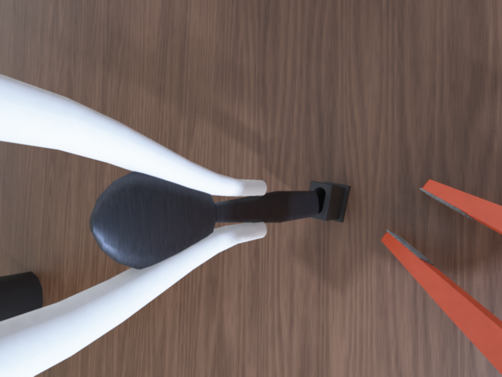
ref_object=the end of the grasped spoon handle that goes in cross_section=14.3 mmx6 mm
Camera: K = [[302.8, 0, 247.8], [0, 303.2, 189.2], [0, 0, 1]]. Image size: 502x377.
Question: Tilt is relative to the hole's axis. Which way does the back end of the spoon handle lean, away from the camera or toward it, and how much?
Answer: Away from the camera, 6 degrees.
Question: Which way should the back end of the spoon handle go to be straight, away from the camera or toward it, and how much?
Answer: Toward the camera, 6 degrees.
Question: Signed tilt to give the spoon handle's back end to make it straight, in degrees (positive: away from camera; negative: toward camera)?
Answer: -6°
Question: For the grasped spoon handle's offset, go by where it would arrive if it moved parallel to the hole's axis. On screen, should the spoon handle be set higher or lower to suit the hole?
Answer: higher
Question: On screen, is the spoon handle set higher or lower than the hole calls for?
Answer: lower
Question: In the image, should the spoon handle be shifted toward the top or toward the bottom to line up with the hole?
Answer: Toward the top
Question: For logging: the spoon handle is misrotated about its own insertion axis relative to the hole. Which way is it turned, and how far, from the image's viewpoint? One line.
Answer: counterclockwise 16 degrees
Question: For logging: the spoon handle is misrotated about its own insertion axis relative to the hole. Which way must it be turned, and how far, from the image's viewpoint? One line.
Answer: clockwise 16 degrees
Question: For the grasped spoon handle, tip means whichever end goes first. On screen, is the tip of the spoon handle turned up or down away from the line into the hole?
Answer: up
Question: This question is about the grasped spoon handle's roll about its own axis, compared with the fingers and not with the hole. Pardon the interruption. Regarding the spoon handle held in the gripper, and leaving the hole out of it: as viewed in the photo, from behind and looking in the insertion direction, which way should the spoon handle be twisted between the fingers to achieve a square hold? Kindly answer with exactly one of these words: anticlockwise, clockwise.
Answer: clockwise
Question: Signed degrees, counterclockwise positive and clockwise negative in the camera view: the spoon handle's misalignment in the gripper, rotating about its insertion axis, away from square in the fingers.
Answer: 5°
